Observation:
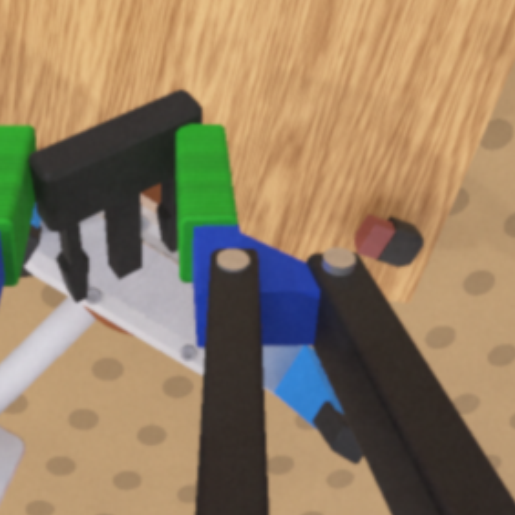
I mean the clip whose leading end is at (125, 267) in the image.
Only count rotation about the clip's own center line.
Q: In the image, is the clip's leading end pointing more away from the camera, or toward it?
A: away
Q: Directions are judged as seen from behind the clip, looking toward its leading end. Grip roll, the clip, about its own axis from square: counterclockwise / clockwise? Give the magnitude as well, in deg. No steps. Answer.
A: counterclockwise, 31.7°
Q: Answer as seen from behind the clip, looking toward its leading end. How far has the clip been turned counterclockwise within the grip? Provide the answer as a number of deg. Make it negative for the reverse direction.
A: +31.7
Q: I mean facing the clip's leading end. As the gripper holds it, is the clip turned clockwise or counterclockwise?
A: clockwise
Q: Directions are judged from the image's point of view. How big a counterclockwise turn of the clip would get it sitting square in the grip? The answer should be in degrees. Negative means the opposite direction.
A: -31.7
